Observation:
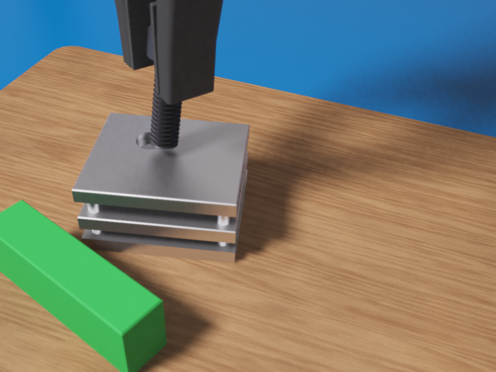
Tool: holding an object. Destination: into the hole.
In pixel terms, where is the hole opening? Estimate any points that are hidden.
(151, 140)
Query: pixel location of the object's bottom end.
(163, 143)
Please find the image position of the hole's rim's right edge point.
(165, 139)
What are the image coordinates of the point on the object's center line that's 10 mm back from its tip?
(165, 121)
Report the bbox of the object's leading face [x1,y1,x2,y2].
[149, 137, 177, 150]
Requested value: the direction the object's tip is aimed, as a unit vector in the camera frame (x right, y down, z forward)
[-0.15, 0.85, 0.51]
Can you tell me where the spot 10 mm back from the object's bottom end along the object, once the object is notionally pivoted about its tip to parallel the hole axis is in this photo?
(162, 123)
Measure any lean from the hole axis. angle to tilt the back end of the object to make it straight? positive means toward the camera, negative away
+8.1°
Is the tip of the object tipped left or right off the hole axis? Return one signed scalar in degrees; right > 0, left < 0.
-7.7
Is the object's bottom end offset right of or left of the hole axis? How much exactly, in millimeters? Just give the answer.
5.3 mm right
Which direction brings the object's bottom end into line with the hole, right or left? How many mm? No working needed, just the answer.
5.3 mm left
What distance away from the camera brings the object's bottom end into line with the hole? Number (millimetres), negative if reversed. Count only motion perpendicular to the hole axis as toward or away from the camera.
8.5
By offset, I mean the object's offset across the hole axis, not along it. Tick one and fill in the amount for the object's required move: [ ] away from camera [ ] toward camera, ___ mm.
Away from camera, 8.5 mm
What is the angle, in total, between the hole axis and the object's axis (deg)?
11.2
